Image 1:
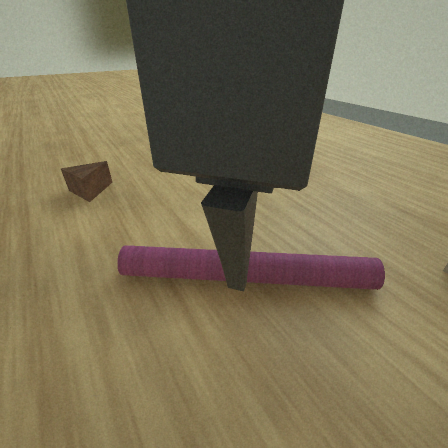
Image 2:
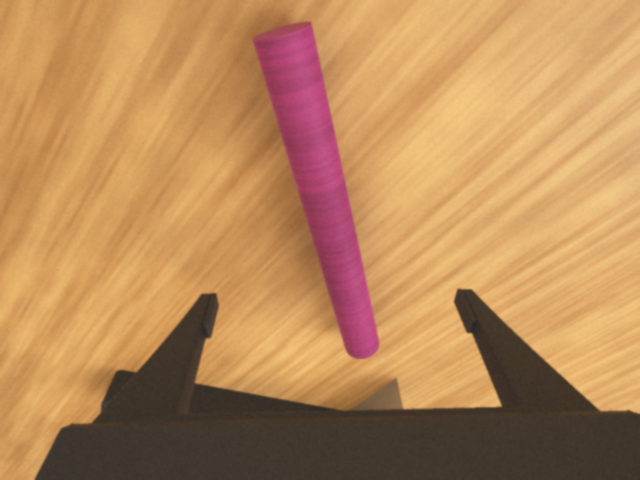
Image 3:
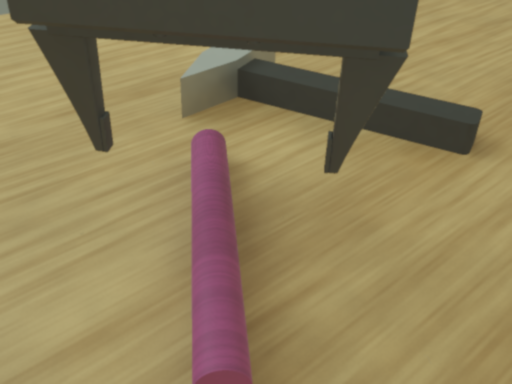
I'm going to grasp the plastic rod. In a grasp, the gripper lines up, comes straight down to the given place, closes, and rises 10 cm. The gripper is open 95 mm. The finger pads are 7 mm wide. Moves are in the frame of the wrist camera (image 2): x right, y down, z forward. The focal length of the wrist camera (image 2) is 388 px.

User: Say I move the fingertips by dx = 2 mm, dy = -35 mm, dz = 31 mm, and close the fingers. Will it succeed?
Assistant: Yes

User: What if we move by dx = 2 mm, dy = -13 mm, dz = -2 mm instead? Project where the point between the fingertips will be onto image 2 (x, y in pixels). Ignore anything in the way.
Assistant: [341, 263]

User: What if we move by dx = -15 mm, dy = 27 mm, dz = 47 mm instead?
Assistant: [304, 334]
